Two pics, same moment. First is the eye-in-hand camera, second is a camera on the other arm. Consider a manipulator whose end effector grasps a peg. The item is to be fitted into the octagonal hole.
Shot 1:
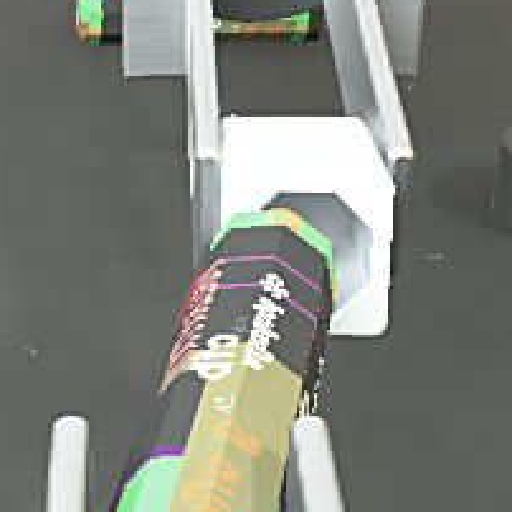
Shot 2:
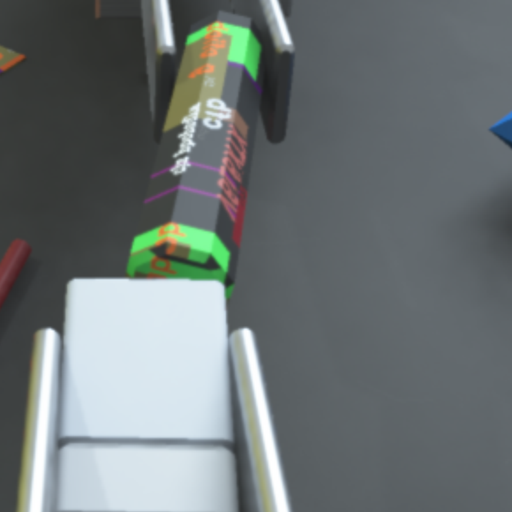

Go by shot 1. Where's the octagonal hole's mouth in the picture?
(305, 256)

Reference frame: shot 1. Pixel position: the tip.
(271, 263)

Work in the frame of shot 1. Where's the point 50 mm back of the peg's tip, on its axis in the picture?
(208, 496)

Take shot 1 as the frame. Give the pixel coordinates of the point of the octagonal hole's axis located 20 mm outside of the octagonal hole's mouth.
(318, 309)

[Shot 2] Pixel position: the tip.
(176, 291)

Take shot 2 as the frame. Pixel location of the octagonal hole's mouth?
(144, 324)

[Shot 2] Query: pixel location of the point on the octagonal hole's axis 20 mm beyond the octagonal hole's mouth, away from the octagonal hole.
(144, 221)

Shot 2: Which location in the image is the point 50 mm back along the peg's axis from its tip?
(213, 109)

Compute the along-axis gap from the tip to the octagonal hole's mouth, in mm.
5.5 mm

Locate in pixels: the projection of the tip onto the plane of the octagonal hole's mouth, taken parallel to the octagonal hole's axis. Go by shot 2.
(177, 321)

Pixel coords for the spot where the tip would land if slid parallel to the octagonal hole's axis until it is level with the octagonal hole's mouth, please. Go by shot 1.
(269, 250)

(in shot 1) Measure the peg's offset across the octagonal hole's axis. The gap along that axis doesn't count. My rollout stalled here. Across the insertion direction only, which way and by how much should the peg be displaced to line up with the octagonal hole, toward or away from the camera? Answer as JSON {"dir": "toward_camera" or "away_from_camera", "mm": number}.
{"dir": "away_from_camera", "mm": 1.8}

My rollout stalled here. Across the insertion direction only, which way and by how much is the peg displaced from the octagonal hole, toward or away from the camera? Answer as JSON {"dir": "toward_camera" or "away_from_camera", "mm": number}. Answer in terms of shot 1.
{"dir": "toward_camera", "mm": 1.8}

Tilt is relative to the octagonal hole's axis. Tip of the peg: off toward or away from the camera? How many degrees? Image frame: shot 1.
Toward, 7°

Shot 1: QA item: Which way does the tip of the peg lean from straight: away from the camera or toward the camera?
The tip leans 7° toward the camera.

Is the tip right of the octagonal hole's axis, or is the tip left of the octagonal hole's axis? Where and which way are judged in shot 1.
Left

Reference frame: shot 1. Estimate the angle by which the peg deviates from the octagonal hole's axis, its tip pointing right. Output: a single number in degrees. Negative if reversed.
+11

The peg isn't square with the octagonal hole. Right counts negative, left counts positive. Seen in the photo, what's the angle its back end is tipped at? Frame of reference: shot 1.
11°

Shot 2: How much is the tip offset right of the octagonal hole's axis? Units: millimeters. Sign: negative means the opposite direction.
+4.8

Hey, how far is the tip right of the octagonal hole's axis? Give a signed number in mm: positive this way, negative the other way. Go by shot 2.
+4.8
